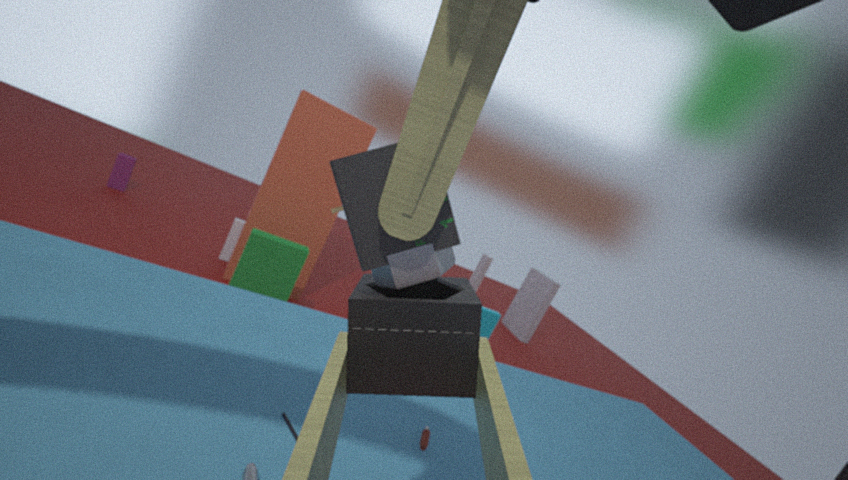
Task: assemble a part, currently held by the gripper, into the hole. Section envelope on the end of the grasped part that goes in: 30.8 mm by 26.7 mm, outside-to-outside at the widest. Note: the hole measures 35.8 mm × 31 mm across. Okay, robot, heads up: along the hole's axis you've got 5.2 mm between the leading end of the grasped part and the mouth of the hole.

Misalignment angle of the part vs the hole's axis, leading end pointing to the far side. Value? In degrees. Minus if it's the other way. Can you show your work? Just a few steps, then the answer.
If it were straight, the part would be seen about 78° from end-on
It's seen about 78° from end-on
Its tail end leans 78 - 78 = 0°
Answer: 0

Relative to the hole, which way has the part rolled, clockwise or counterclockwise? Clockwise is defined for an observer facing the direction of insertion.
counterclockwise

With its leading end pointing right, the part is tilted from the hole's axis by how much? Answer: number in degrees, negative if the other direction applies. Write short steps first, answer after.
Leading end at (416, 275)
30 mm back along its center line: (394, 195)
If it were straight, that would be at (420, 192)
The difference has a component of 25.9 px left
At about 2.8 px/mm, that's 25.9 / 2.8 = 9.2 mm
Its tail end leans asin(9.2 / 30) = 18° that way, so its leading end points right
Answer: +18

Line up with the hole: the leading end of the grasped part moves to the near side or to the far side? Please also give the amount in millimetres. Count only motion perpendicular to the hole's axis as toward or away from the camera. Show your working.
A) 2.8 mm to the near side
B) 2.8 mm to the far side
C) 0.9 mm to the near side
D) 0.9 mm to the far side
Leading end at (416, 275), hole at (415, 286)
Gap along the axis ≈ 5.2 mm
Pushed straight in, it lands at (415, 288)
Its miss has a component of 1.9 px to the near side
Scale that way ≈ 0.67 px/mm
Offset = 1.9 / 0.67 = 2.8 mm
Answer: B

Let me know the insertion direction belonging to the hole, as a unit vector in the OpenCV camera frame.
[-0.05, 0.99, 0.13]

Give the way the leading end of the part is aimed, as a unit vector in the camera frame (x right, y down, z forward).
[0.26, 0.96, 0.14]

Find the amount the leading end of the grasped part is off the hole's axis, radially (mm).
2.8
